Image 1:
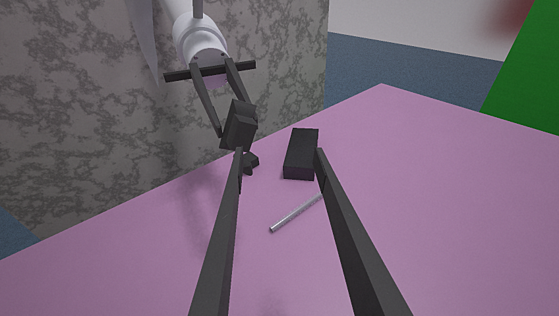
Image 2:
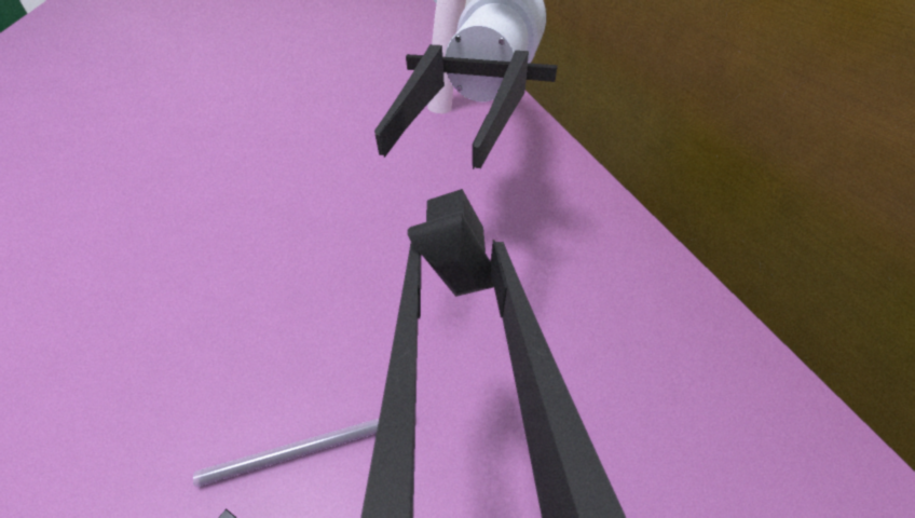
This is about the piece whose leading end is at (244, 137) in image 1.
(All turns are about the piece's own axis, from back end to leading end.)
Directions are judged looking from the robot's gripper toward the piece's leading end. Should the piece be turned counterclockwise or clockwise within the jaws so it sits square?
clockwise

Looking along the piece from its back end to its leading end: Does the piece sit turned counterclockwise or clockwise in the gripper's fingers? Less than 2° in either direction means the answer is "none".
counterclockwise

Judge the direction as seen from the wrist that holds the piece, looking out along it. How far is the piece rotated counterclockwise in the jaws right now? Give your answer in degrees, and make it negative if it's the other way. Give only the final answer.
26

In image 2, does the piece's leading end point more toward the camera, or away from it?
away

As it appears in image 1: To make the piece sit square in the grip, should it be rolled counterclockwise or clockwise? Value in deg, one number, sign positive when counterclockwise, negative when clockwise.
26
